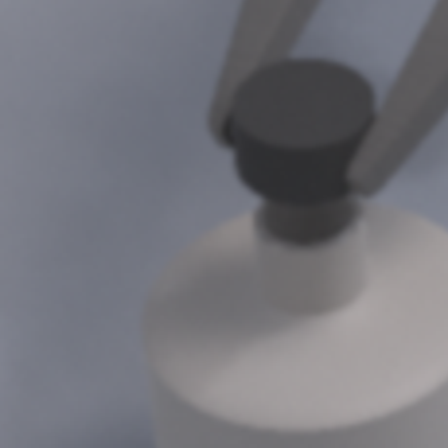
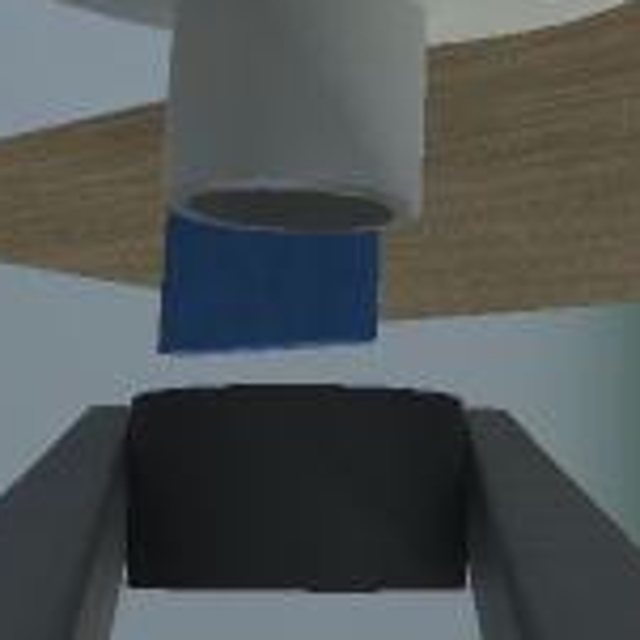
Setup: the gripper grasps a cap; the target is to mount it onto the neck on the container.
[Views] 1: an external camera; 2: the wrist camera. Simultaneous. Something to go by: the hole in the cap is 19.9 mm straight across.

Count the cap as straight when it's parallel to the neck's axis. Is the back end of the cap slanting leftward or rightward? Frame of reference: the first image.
It slants rightward.

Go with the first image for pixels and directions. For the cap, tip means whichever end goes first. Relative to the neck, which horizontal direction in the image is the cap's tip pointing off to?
Left

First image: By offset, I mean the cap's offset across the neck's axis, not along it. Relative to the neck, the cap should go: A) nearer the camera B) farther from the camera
B

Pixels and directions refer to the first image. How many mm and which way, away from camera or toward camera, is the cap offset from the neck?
1.6 mm toward the camera.
